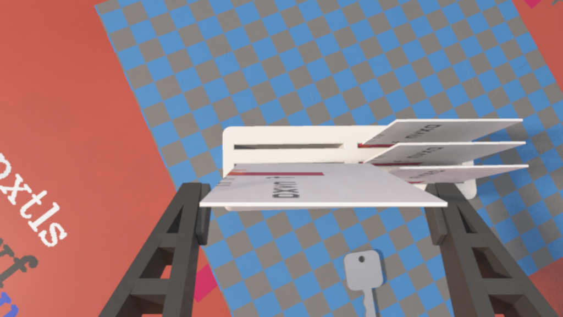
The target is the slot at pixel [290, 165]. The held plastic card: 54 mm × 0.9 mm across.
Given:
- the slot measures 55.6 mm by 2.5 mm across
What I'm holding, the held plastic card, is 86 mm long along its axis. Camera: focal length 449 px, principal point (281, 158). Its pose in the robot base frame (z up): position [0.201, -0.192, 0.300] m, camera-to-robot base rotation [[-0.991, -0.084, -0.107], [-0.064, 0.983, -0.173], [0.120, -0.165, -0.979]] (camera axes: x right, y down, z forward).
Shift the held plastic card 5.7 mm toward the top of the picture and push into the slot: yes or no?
No. Tilt the held plastic card's upper end 7° to the right and 15° toward the top of the picture, pivoting on its tip. Then make that move, and push it straight in.
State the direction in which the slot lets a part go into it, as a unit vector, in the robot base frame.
[0.00, 0.00, -1.00]
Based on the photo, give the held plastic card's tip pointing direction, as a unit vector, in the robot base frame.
[-0.10, -0.26, -0.96]
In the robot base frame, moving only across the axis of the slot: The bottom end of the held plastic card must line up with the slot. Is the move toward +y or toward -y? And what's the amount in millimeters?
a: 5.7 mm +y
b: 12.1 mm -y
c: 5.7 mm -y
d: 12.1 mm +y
c
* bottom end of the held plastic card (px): (303, 164)
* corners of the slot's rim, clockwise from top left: (234, 163), (345, 161), (345, 166), (234, 168)
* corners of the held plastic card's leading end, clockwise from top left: (241, 163), (366, 163), (366, 165), (241, 165)
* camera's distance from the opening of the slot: 22.3 cm
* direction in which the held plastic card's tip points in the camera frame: [0.00, -0.09, 1.00]
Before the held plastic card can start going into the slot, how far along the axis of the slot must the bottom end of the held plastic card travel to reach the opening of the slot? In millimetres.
Can't tell exactly from nearly end-on: roughly 26 to 49 mm. A side view would settle it.
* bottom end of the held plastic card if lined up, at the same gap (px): (304, 150)
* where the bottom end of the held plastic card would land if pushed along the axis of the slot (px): (290, 176)
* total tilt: 16°
